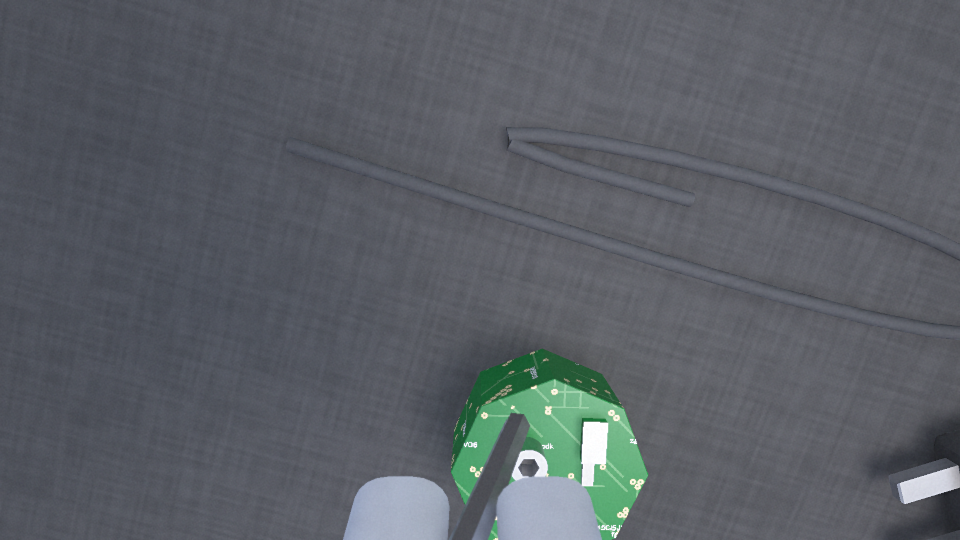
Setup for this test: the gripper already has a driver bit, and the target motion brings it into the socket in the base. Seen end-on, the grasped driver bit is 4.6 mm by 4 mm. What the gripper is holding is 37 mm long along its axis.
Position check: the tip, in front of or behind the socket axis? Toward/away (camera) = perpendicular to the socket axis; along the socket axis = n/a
in front
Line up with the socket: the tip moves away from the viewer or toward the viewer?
away
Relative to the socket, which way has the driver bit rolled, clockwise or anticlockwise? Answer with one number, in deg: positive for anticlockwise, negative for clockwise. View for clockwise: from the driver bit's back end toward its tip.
+1
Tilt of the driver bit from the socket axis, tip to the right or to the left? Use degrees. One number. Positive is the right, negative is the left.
+14
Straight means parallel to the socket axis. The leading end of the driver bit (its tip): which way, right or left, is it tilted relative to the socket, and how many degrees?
Right, 14°
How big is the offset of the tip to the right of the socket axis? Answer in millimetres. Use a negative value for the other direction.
-0.6
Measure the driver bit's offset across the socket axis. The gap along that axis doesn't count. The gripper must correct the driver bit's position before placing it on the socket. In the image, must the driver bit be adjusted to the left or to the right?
To the right
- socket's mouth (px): (528, 467)
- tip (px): (517, 423)
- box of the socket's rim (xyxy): [518, 458, 539, 476]
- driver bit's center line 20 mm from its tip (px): (492, 482)
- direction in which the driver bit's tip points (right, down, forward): [0.24, -0.17, 0.96]
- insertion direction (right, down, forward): [-0.01, -0.16, 0.99]
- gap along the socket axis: 21.8 mm
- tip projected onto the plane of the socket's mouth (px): (510, 379)
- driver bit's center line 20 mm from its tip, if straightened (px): (528, 483)
